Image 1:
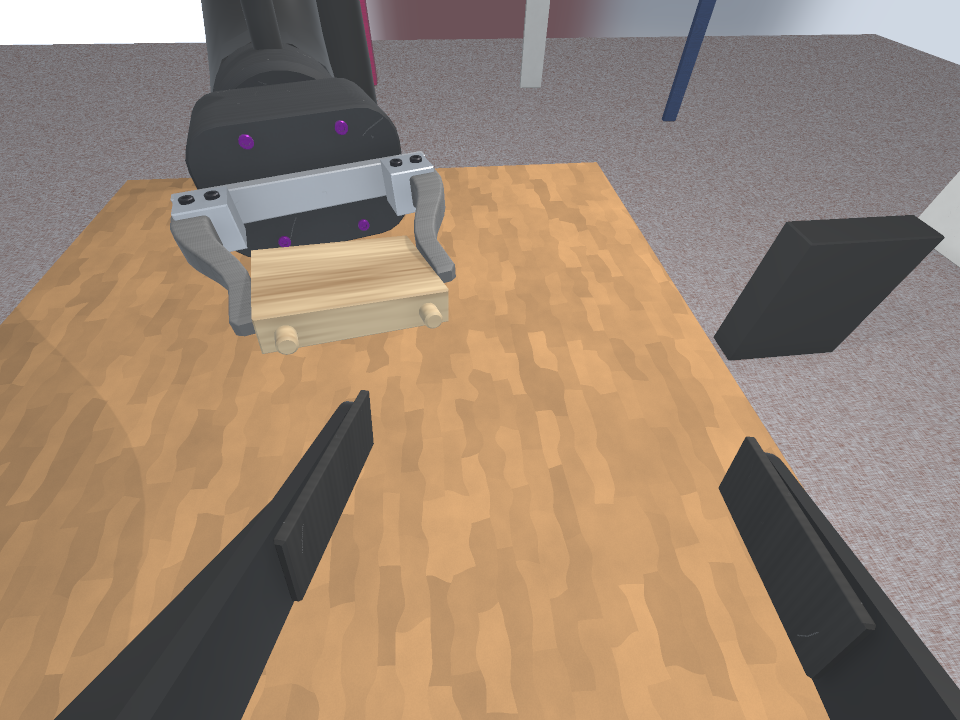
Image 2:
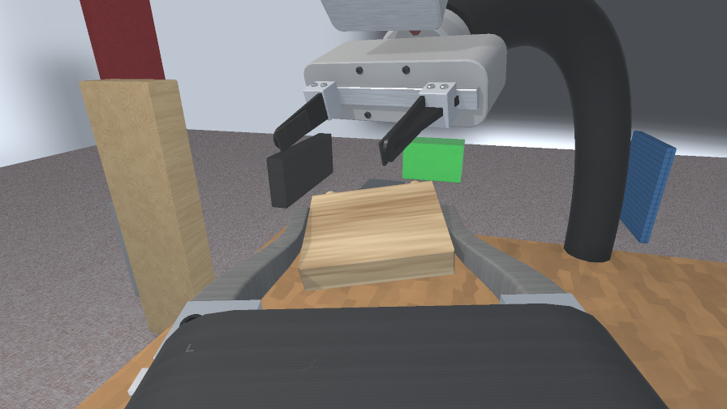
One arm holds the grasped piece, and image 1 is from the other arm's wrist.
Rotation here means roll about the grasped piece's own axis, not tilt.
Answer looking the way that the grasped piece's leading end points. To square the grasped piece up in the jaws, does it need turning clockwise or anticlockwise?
clockwise
